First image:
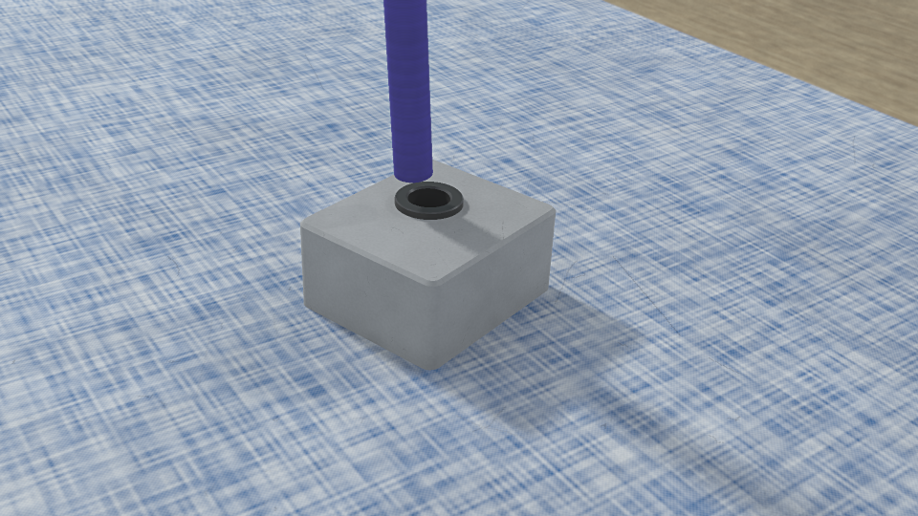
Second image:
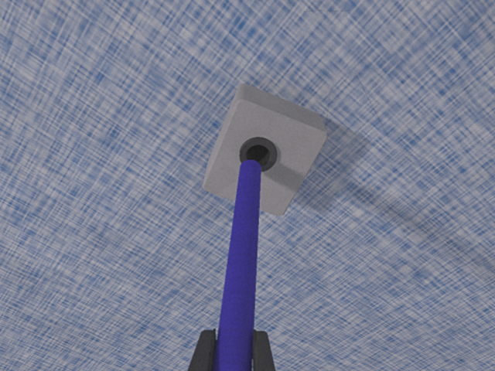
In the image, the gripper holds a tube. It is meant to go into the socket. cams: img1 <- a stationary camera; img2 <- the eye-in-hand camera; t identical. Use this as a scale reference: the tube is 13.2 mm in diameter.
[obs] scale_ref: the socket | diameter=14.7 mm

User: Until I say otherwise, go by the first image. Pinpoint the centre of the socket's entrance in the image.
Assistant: (429, 196)
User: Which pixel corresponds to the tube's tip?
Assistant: (413, 173)
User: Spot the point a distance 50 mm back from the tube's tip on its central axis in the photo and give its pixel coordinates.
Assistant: (406, 32)
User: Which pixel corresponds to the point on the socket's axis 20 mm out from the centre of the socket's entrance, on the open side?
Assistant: (430, 143)
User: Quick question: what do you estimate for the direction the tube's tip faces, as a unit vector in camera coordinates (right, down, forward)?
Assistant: [0.02, 0.82, 0.57]
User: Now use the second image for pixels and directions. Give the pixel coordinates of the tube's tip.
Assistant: (250, 169)
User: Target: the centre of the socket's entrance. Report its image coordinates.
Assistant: (258, 156)
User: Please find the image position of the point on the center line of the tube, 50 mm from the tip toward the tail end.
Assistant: (245, 225)
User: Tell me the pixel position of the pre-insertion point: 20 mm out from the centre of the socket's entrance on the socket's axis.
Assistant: (258, 172)
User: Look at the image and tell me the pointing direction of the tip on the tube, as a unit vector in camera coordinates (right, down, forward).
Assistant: [0.06, -0.59, 0.81]
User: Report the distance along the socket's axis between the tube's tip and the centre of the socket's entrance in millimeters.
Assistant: 9.9 mm
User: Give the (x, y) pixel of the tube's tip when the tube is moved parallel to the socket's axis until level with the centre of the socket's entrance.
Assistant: (250, 161)
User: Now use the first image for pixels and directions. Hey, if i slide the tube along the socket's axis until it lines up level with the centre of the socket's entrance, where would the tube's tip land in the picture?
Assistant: (413, 198)
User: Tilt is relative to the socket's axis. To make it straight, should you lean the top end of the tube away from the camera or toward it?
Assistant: away
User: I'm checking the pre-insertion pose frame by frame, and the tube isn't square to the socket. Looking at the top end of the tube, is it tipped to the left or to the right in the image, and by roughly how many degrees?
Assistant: To the left, about 3°
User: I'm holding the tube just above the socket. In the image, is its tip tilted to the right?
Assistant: Yes
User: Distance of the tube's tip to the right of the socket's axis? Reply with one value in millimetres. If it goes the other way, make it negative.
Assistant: -5.5
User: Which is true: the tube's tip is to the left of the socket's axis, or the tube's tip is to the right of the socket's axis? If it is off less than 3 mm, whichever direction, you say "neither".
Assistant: left
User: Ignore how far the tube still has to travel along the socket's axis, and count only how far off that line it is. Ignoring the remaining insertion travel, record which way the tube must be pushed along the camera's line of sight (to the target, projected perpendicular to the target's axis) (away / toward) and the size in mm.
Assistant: Away, 2.1 mm
